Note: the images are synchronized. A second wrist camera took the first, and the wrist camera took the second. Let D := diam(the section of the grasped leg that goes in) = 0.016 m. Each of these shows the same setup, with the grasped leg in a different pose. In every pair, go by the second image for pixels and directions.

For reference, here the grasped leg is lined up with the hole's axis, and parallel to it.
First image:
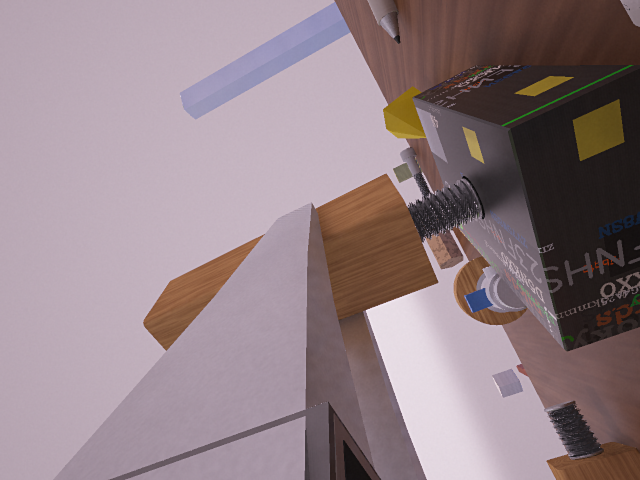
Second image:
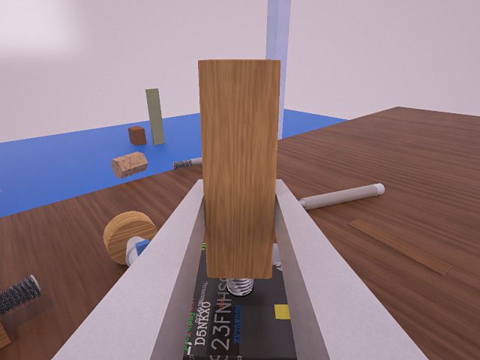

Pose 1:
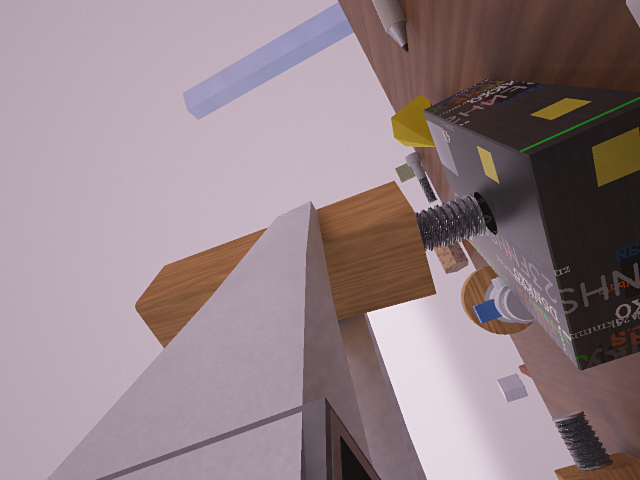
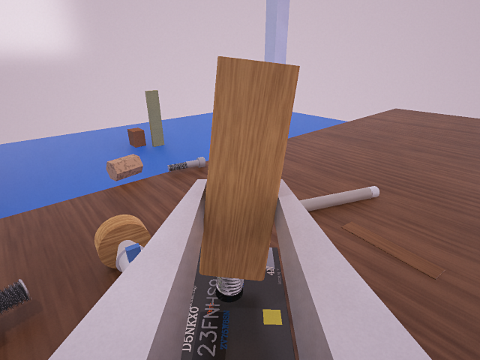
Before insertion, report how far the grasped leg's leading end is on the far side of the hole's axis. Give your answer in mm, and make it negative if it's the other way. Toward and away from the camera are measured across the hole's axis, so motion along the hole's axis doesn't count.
1.7

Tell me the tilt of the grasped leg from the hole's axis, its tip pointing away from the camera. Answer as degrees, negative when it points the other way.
0.4

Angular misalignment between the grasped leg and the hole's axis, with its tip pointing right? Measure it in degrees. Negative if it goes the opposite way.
-6.3

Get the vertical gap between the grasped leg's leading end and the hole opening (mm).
2.2 mm

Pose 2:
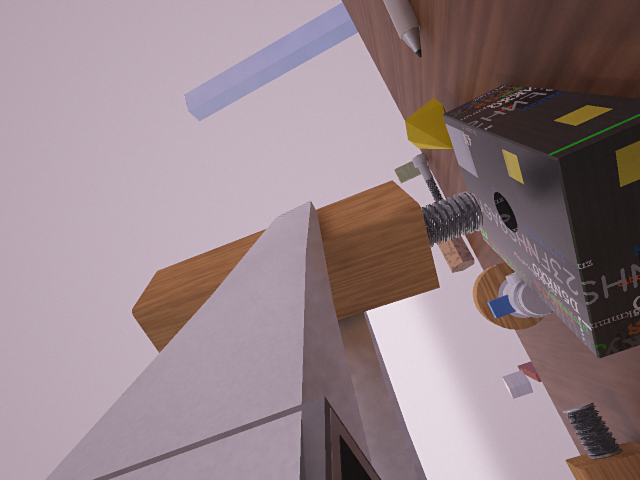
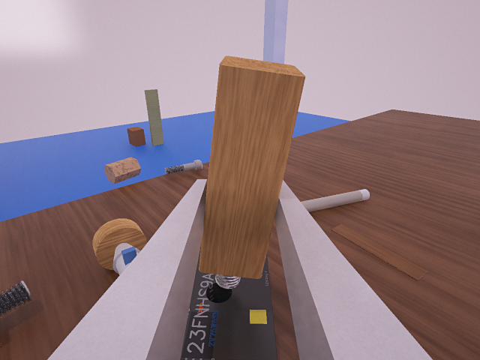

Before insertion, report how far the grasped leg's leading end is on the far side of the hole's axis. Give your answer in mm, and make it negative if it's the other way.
0.3

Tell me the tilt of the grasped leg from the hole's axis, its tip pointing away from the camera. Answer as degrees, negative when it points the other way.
6.3

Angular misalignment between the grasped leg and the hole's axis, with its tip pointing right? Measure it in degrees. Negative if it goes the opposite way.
-6.9

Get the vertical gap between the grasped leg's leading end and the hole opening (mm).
10.4 mm

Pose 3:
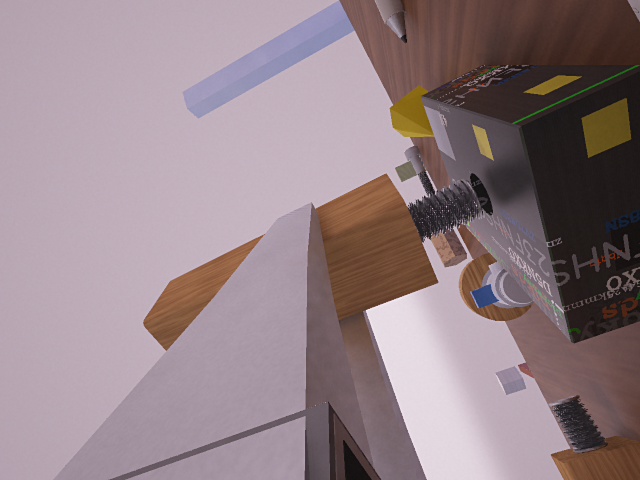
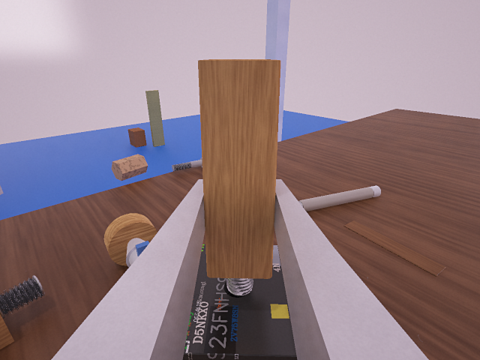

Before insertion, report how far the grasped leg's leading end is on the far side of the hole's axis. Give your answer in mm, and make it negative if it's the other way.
-3.3

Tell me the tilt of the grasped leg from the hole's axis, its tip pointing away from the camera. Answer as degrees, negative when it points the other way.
0.3

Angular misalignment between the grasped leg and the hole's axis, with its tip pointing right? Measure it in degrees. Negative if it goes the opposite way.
0.0

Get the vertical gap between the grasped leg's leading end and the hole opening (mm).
3.9 mm
